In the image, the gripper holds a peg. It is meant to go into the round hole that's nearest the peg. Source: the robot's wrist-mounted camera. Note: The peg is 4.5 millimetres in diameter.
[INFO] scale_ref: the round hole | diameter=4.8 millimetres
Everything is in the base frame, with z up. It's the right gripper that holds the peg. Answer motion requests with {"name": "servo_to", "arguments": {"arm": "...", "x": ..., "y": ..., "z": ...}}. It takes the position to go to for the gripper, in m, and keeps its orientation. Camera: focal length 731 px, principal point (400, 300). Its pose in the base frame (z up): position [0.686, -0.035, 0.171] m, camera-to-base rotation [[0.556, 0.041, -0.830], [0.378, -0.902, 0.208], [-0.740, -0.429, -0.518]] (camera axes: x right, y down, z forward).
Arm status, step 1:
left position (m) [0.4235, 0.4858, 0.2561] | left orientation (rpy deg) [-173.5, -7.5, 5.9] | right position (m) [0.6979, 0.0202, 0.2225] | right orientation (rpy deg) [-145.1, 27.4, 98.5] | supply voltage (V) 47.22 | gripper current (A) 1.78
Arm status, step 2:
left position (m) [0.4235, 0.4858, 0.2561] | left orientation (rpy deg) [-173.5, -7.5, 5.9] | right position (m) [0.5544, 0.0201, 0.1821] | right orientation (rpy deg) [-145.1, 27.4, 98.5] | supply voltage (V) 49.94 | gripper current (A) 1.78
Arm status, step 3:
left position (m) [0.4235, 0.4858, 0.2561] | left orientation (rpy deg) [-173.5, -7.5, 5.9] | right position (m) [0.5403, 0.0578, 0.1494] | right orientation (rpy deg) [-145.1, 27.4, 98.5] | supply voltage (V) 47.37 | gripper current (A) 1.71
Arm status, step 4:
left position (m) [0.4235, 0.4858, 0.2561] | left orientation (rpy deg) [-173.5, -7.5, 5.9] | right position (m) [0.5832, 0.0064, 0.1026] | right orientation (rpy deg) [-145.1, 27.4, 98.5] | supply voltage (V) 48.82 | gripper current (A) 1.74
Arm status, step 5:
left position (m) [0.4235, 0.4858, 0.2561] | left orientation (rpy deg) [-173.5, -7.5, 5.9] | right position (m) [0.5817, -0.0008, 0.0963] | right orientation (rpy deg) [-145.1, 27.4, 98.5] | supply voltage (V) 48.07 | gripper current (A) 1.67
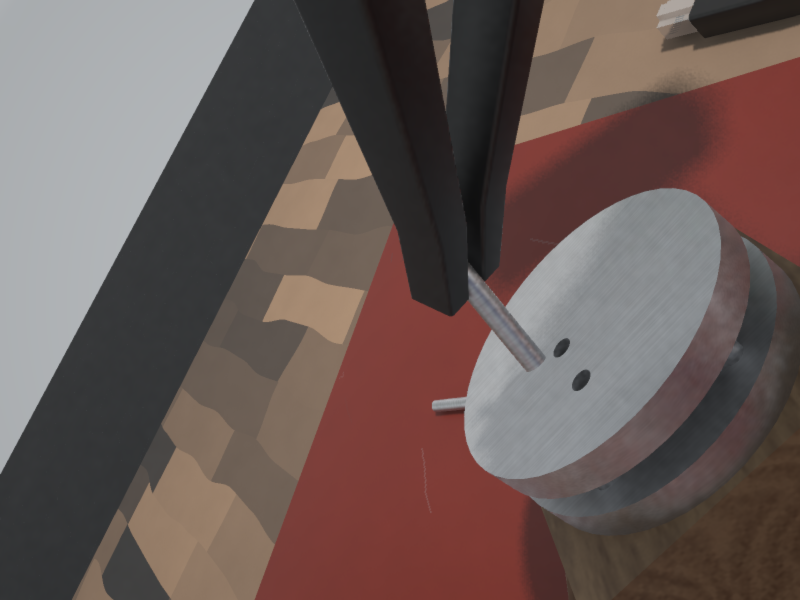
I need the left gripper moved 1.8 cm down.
{"name": "servo_to", "arguments": {"arm": "left", "x": 0.4235, "y": 0.4858, "z": 0.2381}}

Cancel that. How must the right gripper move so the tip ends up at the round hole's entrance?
{"name": "servo_to", "arguments": {"arm": "right", "x": 0.5820, "y": 0.0009, "z": 0.0841}}
